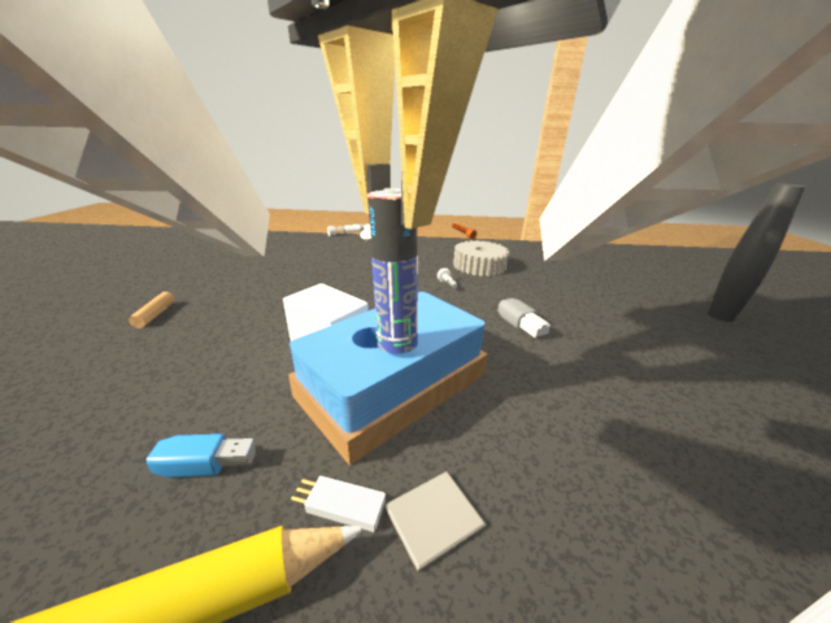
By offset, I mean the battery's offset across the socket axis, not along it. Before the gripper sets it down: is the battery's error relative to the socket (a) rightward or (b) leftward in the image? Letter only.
a
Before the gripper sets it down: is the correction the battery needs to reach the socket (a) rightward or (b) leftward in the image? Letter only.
b
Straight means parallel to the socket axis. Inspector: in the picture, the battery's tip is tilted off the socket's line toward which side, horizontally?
Right
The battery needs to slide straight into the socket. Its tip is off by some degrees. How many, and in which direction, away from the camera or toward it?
2.8 degrees, toward the camera.
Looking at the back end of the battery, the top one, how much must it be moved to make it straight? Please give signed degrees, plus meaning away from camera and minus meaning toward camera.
-2.8°
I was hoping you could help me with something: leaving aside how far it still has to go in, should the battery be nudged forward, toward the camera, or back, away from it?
back
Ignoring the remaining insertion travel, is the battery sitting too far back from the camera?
No.
